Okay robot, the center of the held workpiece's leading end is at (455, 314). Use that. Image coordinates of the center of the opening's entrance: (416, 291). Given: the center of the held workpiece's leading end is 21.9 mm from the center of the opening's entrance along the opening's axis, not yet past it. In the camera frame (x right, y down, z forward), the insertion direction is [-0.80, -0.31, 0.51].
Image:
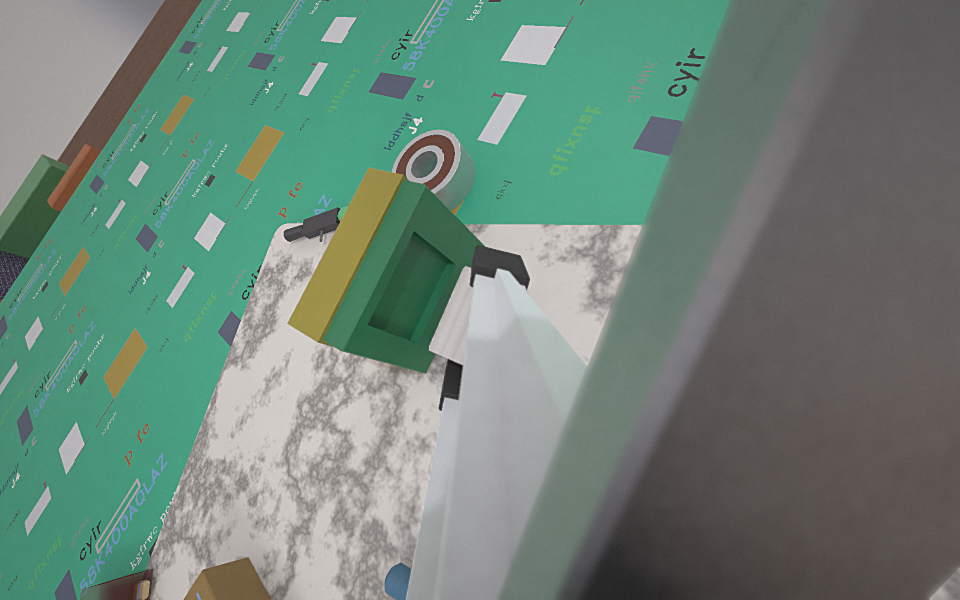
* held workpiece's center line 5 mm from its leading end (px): (467, 319)
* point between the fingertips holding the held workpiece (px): (481, 315)
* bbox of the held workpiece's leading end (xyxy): [428, 268, 478, 355]
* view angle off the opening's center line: 50°
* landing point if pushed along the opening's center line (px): (414, 296)
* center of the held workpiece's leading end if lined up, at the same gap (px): (457, 308)

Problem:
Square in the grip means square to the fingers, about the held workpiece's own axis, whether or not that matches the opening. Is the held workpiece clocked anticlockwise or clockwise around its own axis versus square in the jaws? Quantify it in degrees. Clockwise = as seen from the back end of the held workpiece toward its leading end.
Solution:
clockwise, 29°

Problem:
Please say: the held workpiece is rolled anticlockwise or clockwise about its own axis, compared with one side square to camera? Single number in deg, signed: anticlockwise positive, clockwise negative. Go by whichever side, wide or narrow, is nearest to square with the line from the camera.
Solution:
-5

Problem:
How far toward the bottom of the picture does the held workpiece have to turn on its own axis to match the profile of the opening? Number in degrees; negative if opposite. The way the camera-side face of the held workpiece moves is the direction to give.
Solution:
1

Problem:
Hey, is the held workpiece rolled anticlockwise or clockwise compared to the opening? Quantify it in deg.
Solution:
clockwise, 1°

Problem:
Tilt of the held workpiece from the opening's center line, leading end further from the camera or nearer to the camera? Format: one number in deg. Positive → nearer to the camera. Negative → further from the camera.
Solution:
13

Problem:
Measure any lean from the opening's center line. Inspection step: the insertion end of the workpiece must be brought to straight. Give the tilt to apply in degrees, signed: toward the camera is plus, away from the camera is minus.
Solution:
-13°

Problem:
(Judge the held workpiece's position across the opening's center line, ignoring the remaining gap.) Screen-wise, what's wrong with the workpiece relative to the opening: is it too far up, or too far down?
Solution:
It's too far down on the screen.

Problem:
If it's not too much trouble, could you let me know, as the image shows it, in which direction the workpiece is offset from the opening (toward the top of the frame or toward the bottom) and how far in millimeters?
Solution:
Toward the bottom of the frame, 2.3 mm
